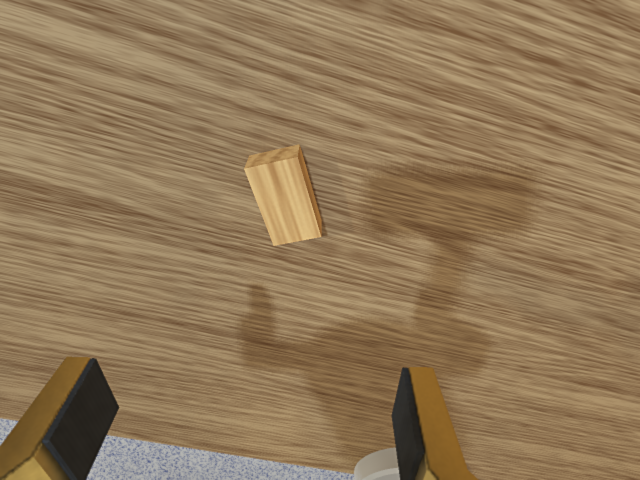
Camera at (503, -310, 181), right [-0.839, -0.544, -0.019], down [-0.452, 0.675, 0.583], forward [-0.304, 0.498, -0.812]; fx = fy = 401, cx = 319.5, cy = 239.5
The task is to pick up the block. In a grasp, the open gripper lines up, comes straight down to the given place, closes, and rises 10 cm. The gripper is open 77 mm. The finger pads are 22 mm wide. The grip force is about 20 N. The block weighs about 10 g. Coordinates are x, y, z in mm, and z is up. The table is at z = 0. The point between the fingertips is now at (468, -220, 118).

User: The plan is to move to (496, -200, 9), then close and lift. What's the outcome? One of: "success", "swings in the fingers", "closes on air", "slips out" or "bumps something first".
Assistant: bumps something first

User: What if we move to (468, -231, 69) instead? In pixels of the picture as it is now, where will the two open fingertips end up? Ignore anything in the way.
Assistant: (179, 247) and (398, 253)

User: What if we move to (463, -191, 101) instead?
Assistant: (121, 387) and (347, 394)
